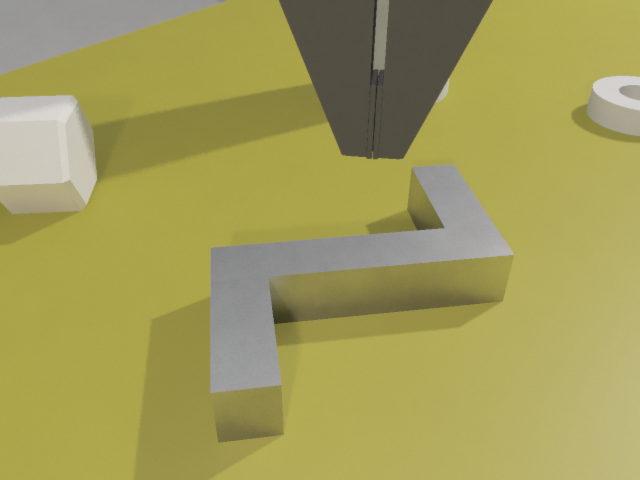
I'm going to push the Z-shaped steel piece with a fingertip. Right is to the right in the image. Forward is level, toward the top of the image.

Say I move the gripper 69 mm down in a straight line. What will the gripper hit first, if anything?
Nothing
